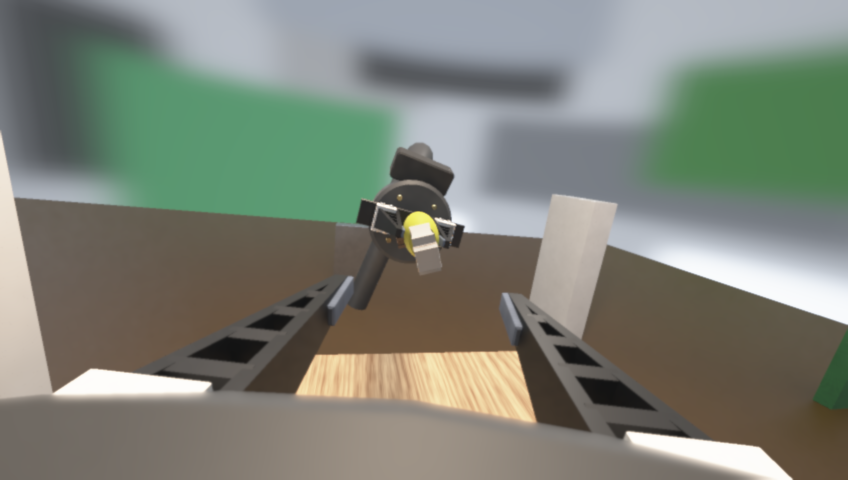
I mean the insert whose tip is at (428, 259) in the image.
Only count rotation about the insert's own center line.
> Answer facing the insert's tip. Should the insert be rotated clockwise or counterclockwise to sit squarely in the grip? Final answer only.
clockwise

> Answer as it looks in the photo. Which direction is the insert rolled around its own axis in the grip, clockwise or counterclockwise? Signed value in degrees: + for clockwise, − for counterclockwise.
-28

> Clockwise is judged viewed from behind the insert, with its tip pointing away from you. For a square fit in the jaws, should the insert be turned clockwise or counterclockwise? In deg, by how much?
counterclockwise, 28°
